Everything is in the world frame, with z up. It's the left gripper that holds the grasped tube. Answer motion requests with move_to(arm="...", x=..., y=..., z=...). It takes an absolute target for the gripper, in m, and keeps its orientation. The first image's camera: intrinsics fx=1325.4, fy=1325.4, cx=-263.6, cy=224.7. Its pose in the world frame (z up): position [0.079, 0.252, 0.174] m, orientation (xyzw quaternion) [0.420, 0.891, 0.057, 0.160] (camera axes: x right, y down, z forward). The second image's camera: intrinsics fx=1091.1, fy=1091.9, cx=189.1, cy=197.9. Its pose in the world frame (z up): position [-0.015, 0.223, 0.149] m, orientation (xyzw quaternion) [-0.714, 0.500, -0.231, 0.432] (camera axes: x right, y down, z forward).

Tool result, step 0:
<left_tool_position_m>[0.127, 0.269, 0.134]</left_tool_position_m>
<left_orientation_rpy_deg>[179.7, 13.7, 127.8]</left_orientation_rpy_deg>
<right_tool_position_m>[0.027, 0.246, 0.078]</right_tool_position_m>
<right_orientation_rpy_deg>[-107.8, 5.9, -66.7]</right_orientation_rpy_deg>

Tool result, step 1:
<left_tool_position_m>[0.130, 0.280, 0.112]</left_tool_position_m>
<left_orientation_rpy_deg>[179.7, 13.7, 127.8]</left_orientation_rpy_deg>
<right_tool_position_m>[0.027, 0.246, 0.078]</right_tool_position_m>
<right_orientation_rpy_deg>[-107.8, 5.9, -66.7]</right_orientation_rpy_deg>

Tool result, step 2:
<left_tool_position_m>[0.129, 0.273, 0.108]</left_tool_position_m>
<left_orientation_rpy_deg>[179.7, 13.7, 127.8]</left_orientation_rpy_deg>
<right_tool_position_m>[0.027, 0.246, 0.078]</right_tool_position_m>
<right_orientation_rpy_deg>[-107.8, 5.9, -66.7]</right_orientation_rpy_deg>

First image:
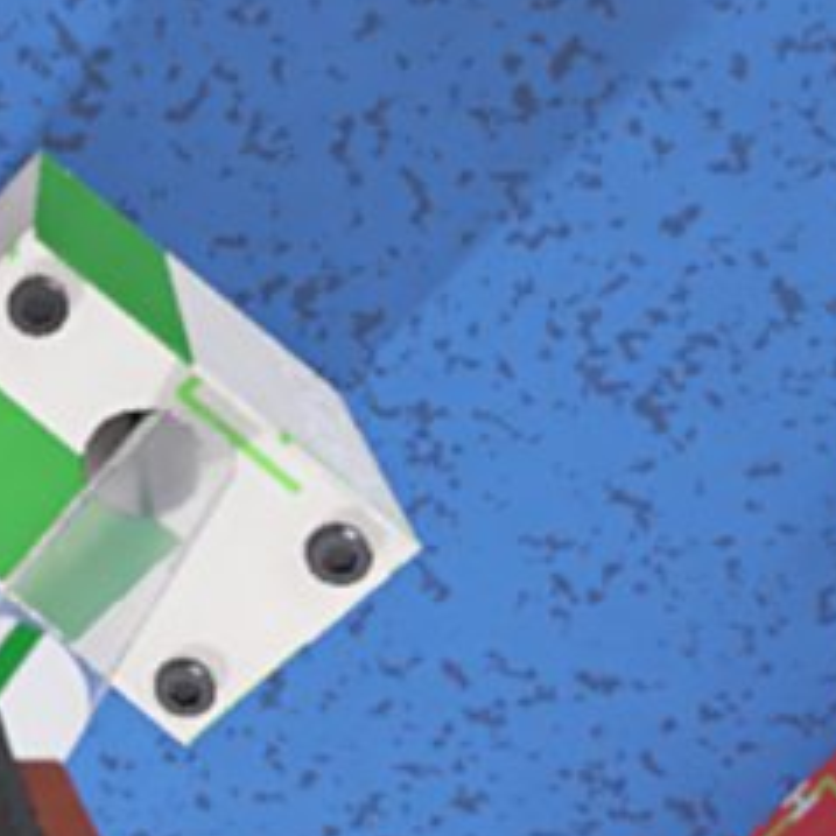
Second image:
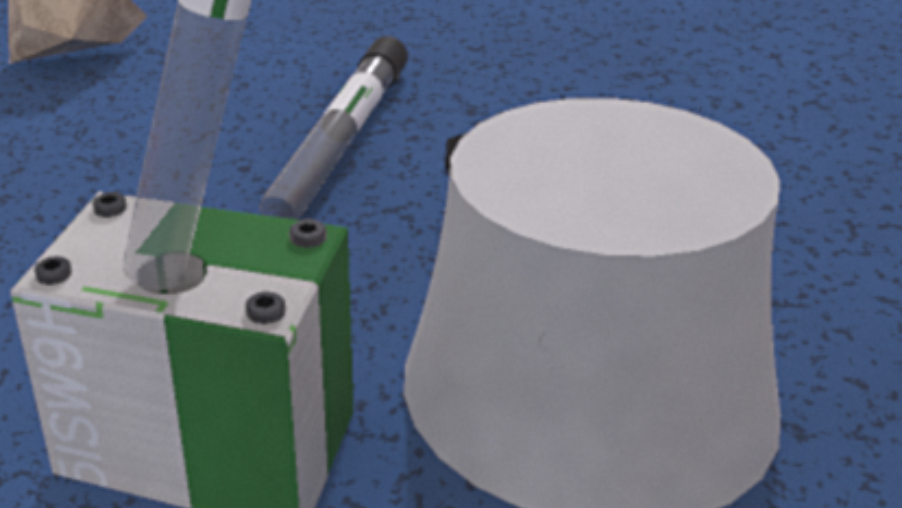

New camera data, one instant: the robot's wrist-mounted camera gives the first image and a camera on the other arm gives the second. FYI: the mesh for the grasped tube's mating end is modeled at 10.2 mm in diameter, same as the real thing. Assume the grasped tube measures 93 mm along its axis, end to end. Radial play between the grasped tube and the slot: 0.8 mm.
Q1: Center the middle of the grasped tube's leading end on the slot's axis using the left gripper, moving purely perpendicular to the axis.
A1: move_to(arm="left", x=0.133, y=0.271, z=0.108)
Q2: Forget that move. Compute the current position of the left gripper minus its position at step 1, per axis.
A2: [-0.001, -0.007, -0.004]
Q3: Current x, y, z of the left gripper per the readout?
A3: [0.129, 0.273, 0.108]
